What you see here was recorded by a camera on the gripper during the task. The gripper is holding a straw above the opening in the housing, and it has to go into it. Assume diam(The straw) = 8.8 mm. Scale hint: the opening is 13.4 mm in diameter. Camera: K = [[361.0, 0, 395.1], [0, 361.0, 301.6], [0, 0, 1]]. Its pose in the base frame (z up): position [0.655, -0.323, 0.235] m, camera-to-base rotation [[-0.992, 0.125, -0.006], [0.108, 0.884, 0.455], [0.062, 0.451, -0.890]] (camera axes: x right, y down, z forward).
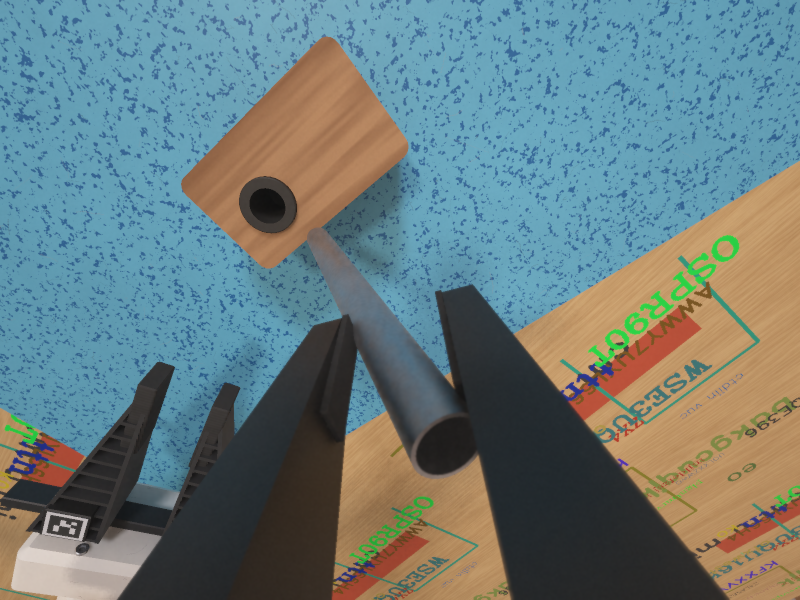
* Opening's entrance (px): (267,206)
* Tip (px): (318,238)
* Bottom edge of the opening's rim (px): (270,223)
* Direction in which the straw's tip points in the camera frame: [-0.31, -0.35, 0.88]
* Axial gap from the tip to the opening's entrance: 4.2 mm
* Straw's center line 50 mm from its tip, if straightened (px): (294,294)
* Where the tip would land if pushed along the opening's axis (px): (319,235)
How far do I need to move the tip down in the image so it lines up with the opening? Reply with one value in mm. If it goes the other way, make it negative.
-11.8
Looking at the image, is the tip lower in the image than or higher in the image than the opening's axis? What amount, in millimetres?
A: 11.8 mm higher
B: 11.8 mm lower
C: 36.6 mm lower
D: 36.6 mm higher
B
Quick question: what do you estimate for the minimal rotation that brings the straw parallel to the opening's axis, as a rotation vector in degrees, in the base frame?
[-3, 15, 0]
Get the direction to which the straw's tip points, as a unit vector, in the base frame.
[0.26, 0.06, -0.96]
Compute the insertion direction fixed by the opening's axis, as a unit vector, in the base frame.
[0.00, 0.00, -1.00]
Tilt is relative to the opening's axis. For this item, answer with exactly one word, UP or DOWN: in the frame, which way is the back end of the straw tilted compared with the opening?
UP
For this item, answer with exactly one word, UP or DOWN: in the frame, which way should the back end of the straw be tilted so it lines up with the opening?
DOWN
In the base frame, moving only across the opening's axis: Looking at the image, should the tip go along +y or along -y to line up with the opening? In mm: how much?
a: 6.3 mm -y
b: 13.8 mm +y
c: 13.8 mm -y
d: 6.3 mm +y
c
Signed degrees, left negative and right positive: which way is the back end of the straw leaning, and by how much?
+15°
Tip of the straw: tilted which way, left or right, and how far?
15° to the left
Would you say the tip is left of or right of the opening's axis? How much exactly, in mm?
Right, 18.6 mm
